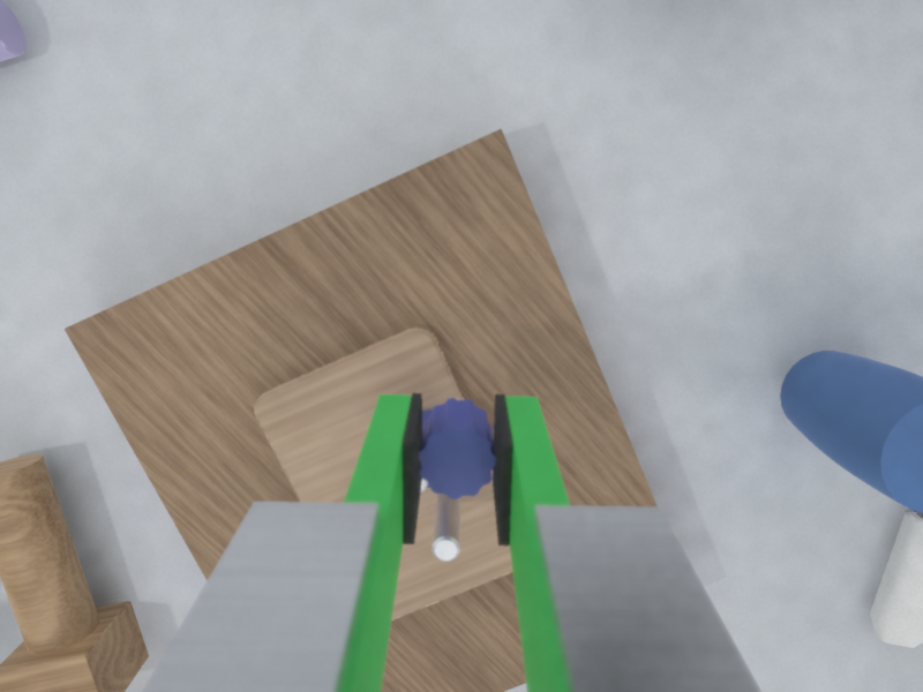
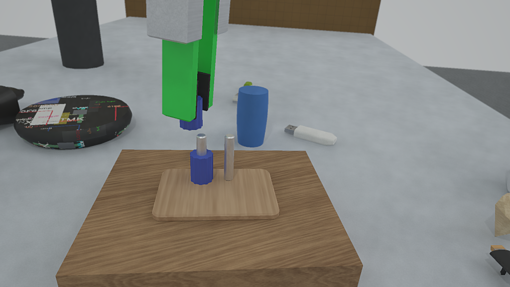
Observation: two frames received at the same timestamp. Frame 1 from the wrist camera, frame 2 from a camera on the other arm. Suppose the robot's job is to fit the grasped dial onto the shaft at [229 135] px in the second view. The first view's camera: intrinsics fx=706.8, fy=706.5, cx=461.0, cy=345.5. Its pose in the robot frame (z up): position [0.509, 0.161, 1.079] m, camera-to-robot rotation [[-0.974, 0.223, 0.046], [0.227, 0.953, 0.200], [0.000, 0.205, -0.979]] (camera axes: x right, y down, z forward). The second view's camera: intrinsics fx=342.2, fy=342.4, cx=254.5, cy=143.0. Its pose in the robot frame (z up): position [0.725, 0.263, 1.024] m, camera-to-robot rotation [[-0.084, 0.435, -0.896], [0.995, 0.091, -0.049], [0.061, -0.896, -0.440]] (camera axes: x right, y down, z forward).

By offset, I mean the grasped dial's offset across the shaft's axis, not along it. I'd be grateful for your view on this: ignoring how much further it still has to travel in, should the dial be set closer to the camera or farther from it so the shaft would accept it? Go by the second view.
closer
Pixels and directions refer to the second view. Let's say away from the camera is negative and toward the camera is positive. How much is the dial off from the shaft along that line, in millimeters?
-14.3 mm
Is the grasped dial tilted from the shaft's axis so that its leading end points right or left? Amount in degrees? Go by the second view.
0 degrees
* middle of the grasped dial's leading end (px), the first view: [457, 430]
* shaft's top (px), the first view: [445, 550]
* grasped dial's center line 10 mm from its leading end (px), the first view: [457, 446]
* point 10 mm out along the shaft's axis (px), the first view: [444, 573]
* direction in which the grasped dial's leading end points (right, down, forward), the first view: [0.00, -0.21, 0.98]
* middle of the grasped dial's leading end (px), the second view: [191, 125]
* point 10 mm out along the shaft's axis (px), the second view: [230, 120]
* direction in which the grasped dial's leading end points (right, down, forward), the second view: [-0.06, 0.90, 0.44]
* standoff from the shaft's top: 0.2 mm
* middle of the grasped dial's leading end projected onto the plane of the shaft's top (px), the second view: [191, 126]
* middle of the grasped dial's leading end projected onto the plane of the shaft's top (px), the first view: [457, 430]
